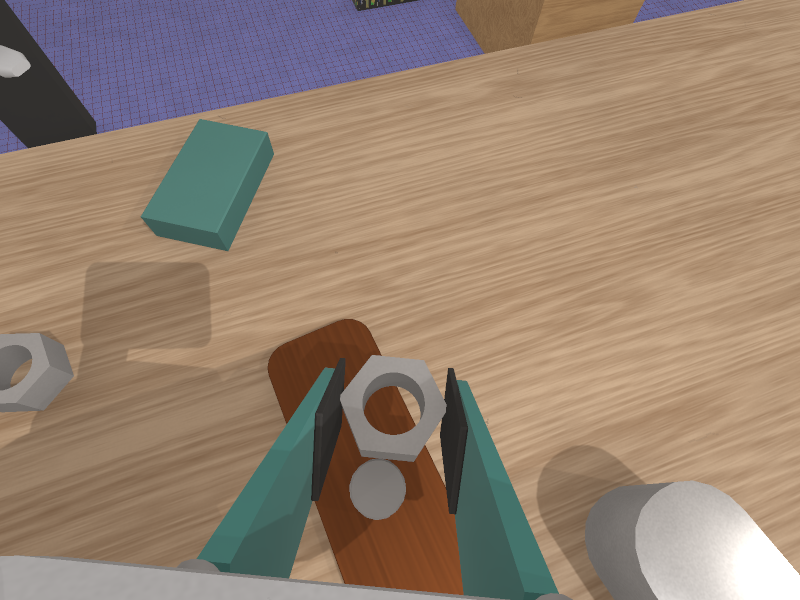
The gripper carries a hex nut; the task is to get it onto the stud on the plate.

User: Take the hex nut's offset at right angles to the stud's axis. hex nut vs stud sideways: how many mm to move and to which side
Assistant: 3.8 mm, left

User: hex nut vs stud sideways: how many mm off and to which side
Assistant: 3.8 mm, right

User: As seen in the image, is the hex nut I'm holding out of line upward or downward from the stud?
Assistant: upward

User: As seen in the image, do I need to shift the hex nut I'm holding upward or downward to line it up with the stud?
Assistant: downward
